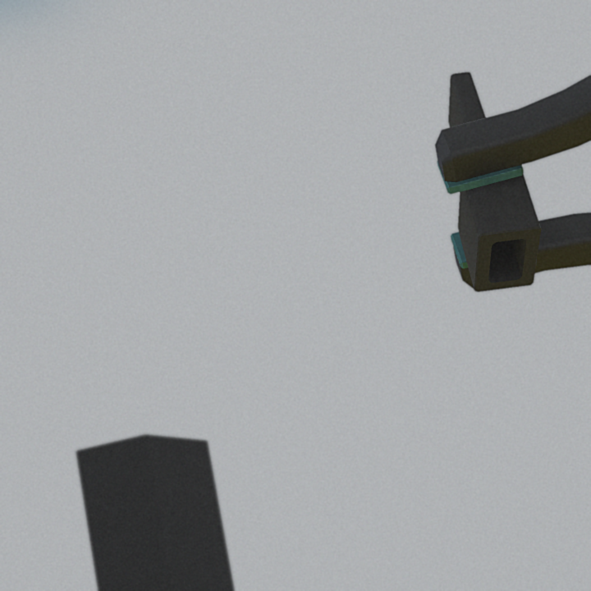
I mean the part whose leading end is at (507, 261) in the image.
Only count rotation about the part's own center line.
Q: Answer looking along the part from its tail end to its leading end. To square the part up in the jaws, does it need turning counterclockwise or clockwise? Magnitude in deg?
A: Clockwise, 8.3 degrees
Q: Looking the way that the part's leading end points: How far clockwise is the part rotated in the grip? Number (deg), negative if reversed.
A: -8.3
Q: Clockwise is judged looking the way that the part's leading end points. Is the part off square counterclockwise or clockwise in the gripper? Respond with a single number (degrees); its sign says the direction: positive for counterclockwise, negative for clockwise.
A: 8.3
